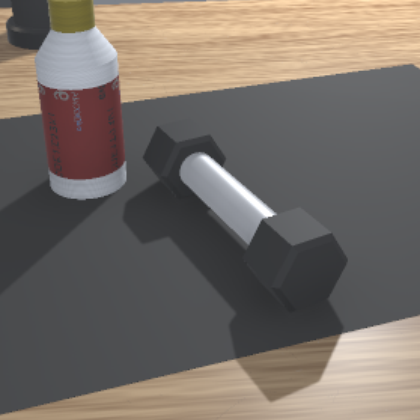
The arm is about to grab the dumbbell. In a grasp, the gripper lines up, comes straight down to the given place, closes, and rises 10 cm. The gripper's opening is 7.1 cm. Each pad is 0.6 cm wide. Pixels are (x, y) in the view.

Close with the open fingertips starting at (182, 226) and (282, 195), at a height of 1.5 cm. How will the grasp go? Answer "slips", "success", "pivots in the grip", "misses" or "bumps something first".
success
